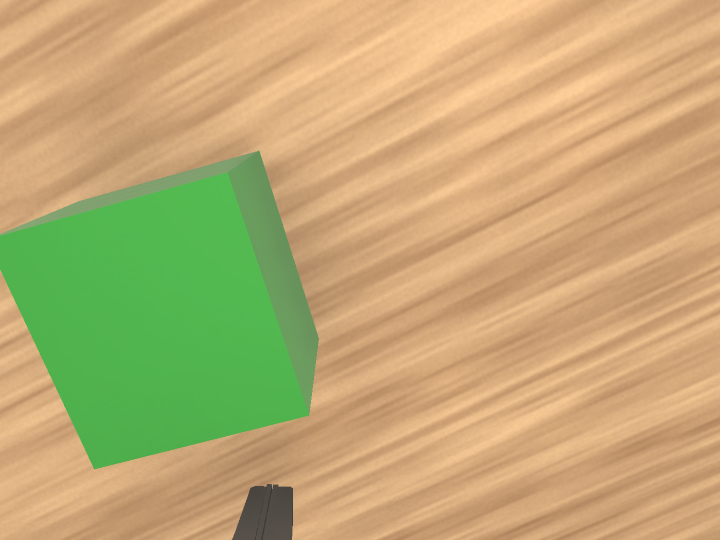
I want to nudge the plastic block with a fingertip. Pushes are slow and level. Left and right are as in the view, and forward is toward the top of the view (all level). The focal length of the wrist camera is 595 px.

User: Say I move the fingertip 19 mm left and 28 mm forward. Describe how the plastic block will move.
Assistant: It slides, and turns clockwise by about 15° (seen from above).

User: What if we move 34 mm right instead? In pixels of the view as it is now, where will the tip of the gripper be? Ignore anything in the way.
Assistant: (439, 495)
